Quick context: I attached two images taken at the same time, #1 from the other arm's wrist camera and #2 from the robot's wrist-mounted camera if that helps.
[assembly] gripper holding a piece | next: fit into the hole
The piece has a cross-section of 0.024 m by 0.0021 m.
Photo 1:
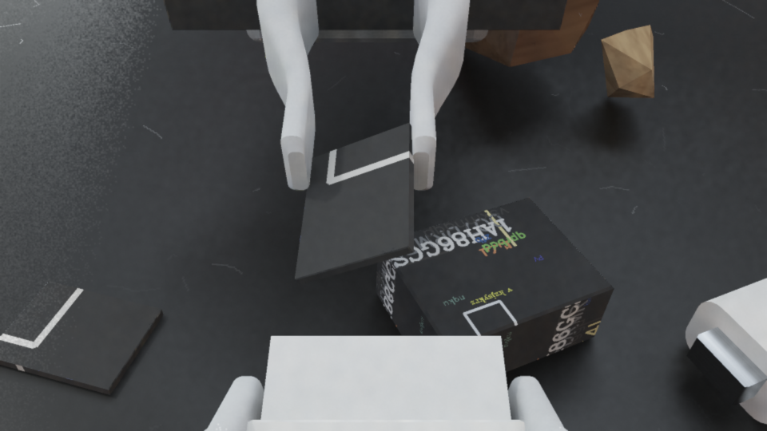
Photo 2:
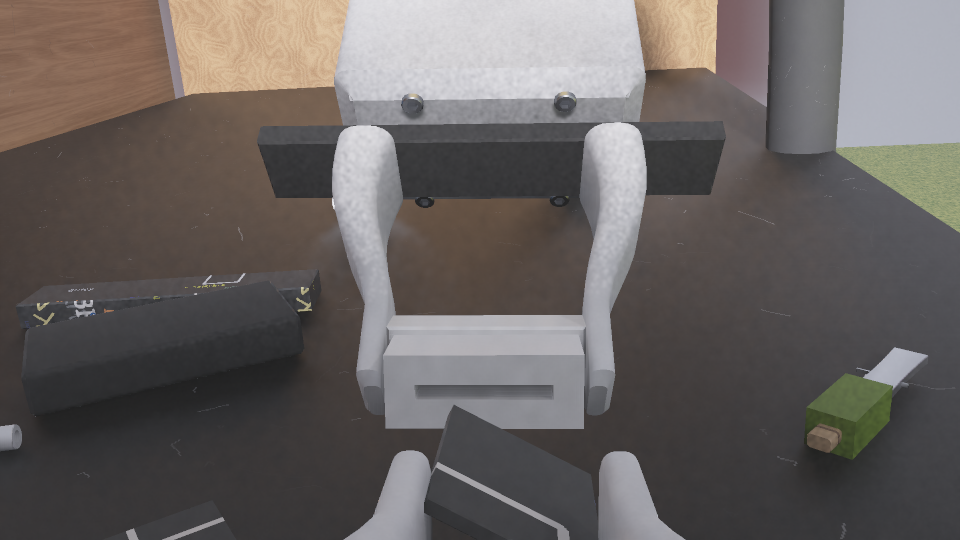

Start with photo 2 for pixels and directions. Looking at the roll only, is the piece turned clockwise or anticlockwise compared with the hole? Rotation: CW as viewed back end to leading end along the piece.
Clockwise
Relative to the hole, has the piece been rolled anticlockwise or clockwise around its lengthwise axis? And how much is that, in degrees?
28° clockwise
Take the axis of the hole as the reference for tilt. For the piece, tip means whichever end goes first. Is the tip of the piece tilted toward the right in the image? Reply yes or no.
yes
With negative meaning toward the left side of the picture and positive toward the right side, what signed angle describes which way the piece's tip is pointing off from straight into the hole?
+2°
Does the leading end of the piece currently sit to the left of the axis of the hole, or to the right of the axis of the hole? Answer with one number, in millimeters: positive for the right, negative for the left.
+6.3
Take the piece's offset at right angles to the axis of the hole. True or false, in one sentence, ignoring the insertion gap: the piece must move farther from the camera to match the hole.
False, it must not move farther from the camera.
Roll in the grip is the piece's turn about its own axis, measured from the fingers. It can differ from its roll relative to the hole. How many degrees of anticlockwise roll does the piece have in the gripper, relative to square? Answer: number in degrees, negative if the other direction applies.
-28
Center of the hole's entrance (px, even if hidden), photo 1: x=386, y=356
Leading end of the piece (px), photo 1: x=352, y=266
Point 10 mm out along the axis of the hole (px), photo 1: x=386, y=304
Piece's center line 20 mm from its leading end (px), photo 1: x=358, y=185
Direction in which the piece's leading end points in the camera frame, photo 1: [-0.03, 0.78, -0.63]
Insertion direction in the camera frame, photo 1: [0.00, 0.77, -0.63]
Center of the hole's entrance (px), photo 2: x=483, y=392
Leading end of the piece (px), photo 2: x=519, y=444
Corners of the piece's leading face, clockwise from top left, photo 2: x=453, y=404, x=590, y=474, x=584, y=485, x=447, y=415
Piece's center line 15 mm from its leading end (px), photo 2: x=517, y=487
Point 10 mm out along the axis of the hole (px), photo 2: x=481, y=412
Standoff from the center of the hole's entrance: 19.1 mm
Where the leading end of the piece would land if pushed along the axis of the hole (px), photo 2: x=518, y=402
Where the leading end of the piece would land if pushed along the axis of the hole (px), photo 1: x=348, y=362
